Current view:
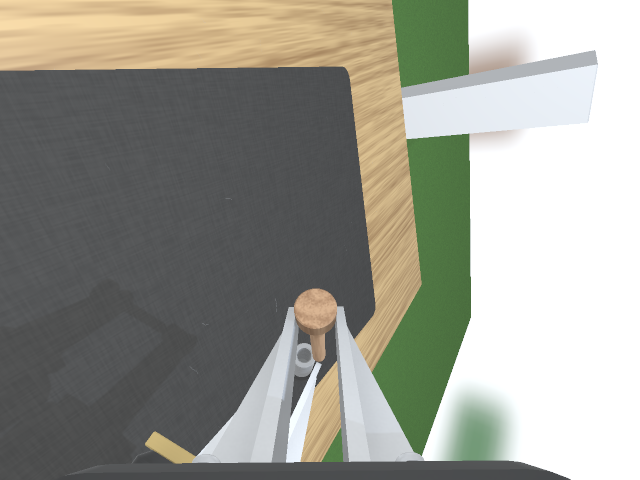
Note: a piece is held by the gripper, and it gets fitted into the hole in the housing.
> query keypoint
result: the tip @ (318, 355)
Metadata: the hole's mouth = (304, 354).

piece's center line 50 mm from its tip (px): (315, 314)
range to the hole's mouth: 17.6 cm
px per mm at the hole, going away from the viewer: 1.9
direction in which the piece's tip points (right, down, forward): [0.02, 0.60, 0.80]
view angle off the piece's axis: 16°
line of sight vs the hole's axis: 16°
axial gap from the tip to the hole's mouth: 10.4 mm
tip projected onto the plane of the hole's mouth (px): (316, 360)

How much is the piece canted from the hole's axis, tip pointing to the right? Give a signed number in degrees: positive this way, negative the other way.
7

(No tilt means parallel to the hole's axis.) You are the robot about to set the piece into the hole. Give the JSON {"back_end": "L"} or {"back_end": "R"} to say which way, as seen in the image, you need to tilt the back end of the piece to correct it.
{"back_end": "R"}

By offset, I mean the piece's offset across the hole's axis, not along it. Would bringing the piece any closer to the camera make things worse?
Yes

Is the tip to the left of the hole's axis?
no

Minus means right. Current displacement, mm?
-7.3 mm
